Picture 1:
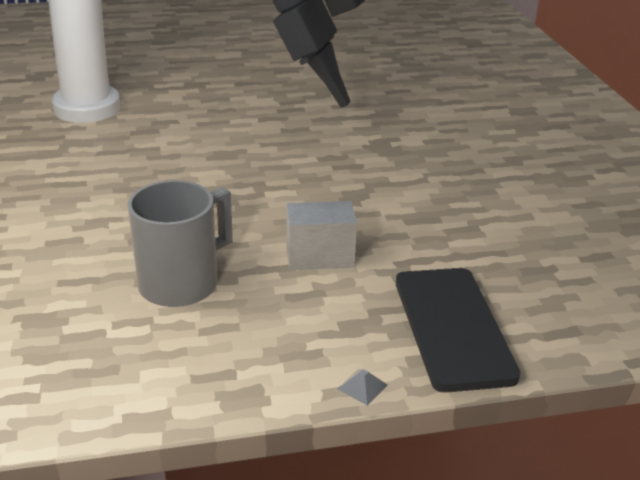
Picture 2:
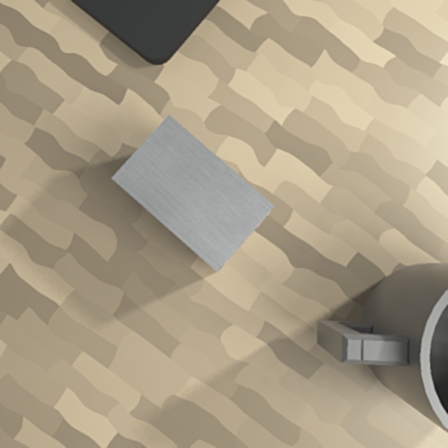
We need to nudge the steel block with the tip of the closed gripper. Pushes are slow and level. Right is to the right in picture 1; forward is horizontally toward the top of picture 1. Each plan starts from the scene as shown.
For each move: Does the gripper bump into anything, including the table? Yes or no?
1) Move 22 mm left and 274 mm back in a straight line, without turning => Yes
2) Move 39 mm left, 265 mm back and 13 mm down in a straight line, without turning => Yes
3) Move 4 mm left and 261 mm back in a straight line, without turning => Yes
